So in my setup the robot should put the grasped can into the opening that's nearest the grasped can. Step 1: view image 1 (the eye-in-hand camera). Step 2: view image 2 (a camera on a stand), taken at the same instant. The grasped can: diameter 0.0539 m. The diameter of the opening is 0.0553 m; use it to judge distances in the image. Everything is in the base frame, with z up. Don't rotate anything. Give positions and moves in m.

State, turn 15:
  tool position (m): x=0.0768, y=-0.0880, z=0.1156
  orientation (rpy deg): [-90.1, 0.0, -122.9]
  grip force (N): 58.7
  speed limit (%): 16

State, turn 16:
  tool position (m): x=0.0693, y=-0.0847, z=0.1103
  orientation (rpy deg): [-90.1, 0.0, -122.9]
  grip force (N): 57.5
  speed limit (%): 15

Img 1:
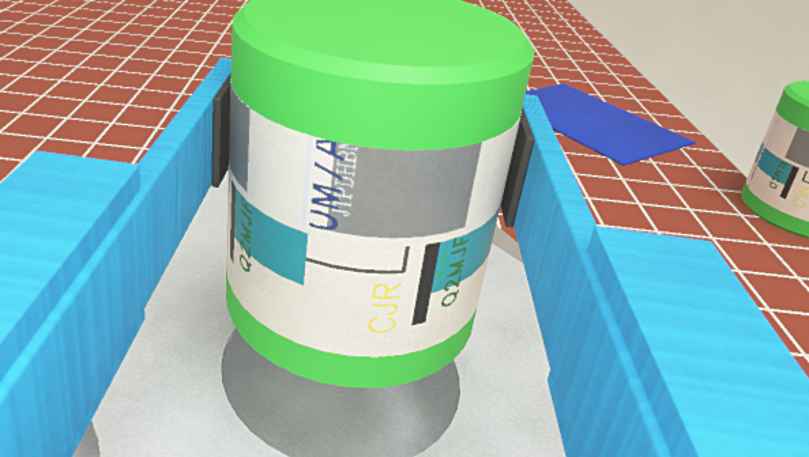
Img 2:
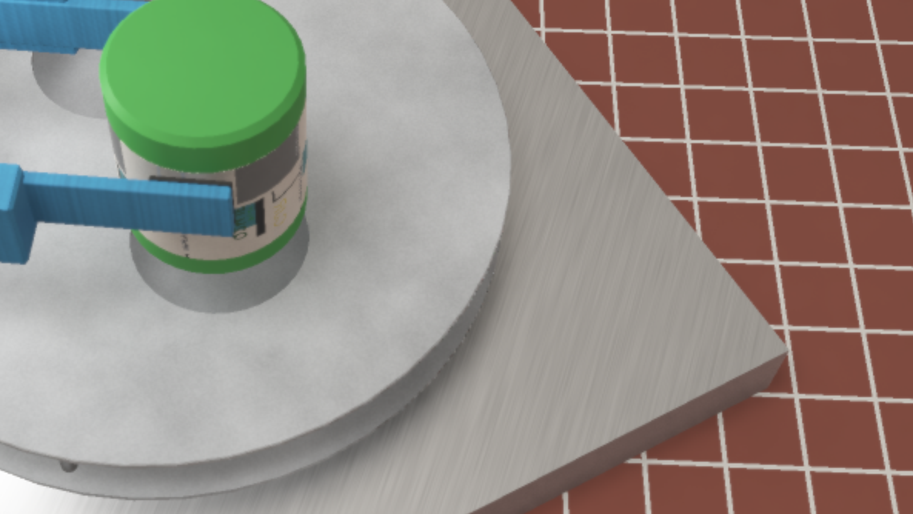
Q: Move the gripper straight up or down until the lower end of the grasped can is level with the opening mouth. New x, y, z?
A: x=0.0693, y=-0.0847, z=0.0912
